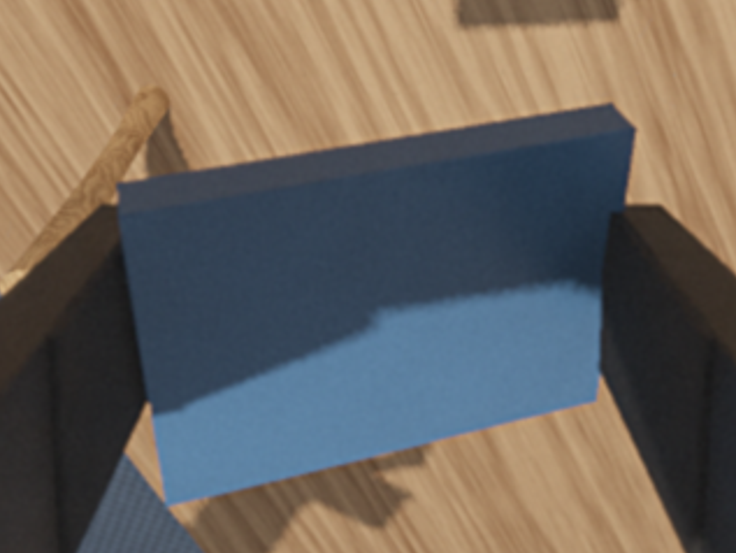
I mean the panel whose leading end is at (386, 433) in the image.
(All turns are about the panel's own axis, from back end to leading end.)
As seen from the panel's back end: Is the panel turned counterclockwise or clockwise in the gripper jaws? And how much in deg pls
counterclockwise, 16.2°
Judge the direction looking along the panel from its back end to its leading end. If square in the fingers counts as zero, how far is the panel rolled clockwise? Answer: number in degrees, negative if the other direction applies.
-16.2
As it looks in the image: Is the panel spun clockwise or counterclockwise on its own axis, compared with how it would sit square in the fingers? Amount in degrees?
counterclockwise, 16.2°
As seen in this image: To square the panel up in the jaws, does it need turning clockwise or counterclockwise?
clockwise
